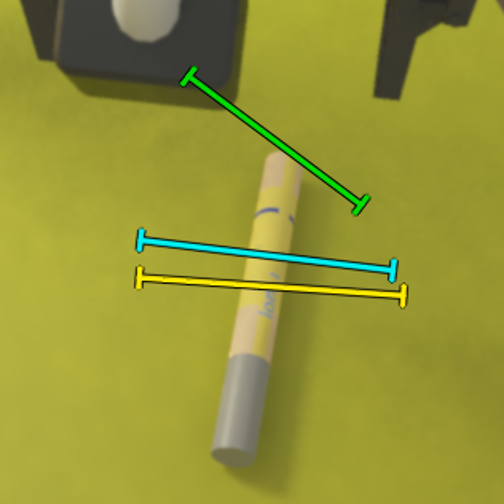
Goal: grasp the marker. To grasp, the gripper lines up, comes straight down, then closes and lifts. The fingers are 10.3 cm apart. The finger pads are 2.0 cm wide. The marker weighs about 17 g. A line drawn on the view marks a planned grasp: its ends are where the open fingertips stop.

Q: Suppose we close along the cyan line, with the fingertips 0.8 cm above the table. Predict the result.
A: It's held firmly, and lifts cleanly.
